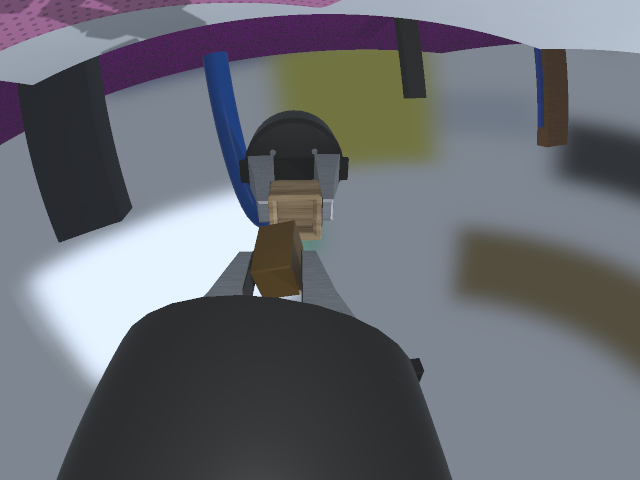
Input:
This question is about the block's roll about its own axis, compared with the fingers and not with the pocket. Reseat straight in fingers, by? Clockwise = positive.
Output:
+13°
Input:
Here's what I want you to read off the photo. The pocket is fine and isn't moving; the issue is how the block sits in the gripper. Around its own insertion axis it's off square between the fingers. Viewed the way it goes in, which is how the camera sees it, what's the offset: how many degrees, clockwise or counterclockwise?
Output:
13 degrees counterclockwise
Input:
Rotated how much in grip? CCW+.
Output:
+13°
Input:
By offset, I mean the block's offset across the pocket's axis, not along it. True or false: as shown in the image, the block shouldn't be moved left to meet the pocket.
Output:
True
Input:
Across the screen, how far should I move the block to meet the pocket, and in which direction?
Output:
6.9 mm to the right
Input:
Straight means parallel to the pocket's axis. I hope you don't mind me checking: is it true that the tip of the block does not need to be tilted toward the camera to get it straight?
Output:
Yes
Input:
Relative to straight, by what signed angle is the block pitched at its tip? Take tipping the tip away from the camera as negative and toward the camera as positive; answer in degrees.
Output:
+5°
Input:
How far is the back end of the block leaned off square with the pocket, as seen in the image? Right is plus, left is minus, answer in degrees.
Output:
-2°
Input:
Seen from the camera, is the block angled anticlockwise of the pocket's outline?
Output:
Yes
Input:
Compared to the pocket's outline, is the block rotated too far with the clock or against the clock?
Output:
against
